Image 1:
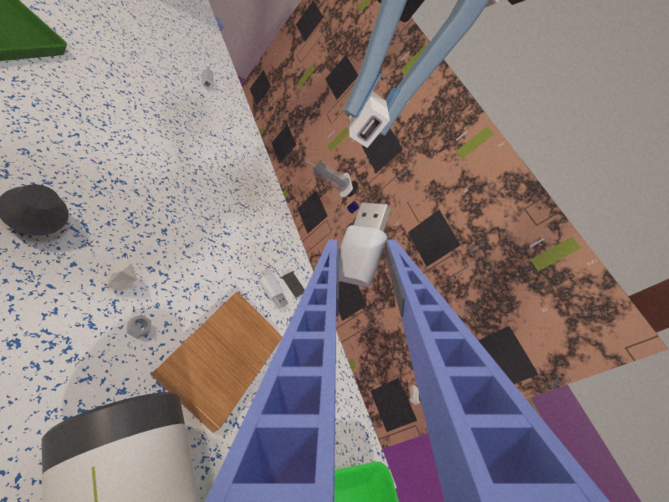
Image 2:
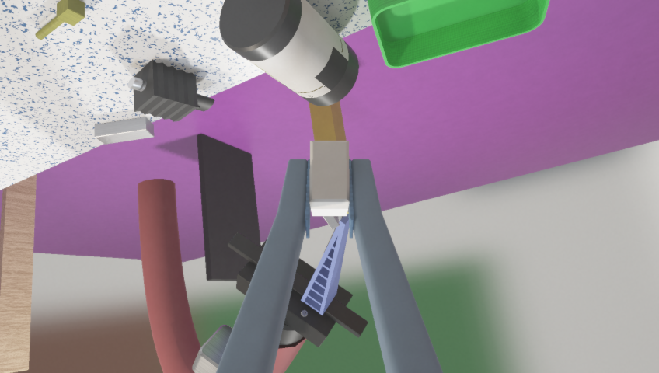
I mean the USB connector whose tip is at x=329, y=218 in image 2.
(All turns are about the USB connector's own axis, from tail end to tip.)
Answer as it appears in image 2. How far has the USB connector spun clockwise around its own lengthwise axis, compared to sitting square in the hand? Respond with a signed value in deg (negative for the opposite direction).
28

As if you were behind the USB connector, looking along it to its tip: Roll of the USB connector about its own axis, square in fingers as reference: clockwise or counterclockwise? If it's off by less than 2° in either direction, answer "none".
Counterclockwise

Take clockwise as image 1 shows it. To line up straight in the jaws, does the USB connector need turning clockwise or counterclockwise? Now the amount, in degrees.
Clockwise, 28°

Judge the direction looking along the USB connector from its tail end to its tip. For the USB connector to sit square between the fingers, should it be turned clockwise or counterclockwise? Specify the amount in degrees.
Clockwise, 28°
